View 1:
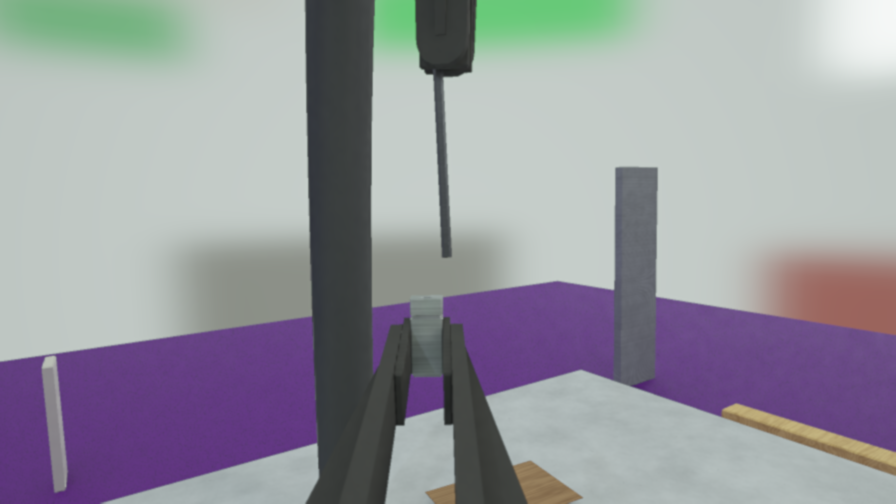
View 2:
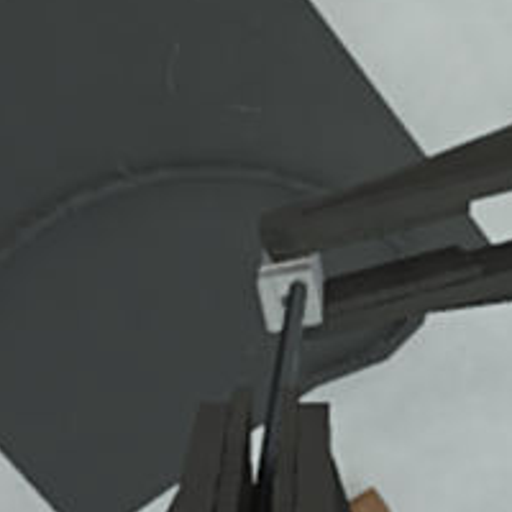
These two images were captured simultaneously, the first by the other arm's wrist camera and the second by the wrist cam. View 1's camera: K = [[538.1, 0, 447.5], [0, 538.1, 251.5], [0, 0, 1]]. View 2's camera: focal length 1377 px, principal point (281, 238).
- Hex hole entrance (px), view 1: (426, 297)
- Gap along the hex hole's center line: 12.3 mm
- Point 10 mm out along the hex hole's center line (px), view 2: (287, 322)
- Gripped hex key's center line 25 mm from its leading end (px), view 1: (443, 174)
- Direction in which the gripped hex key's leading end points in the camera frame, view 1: [0.05, 1.00, 0.01]
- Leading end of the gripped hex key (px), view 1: (446, 257)
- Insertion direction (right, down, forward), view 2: [0.05, -0.30, 0.95]
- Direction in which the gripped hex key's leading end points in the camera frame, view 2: [0.07, -0.34, 0.94]

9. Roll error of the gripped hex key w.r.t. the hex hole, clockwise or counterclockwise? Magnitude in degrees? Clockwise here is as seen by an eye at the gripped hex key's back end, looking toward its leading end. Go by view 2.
Hard to tell from this view: probably between 16° clockwise and 17° counterclockwise. A closer look or another angle would help.
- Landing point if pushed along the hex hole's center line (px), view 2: (301, 263)
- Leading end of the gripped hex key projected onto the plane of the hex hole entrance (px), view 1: (447, 298)
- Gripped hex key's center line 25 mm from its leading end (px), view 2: (288, 351)
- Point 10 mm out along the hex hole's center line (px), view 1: (426, 264)
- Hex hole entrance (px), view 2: (289, 301)

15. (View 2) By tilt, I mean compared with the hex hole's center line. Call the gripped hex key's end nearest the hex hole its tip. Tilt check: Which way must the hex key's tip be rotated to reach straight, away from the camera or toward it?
The tip must be rotated 2° away from the camera.

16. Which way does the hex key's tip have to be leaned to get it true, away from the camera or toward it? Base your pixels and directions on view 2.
Away
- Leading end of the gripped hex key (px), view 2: (298, 287)

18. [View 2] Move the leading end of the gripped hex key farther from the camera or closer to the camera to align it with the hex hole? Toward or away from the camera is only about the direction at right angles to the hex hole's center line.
Farther

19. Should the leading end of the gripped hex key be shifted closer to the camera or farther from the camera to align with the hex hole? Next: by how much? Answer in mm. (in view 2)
7.2 mm farther
